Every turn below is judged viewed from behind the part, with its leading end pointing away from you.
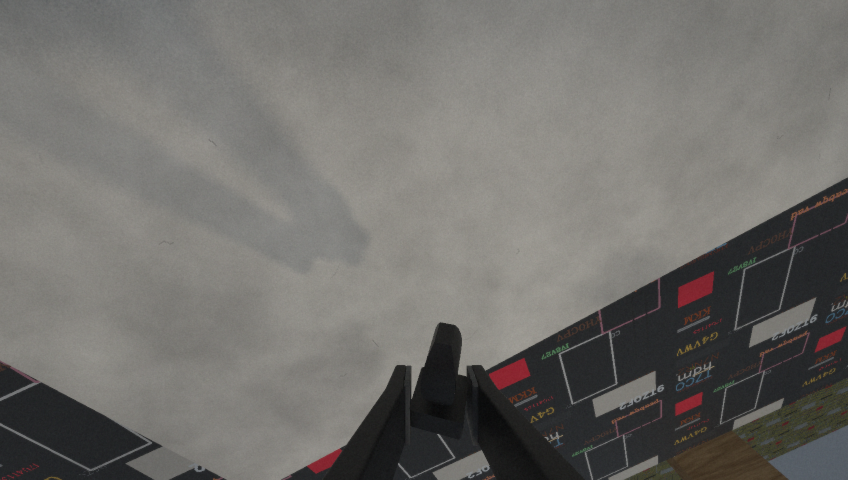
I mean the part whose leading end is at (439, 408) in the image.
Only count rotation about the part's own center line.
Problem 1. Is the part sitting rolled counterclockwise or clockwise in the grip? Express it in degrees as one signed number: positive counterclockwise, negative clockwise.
-14
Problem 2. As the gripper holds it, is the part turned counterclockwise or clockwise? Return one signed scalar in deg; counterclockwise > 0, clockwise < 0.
-14
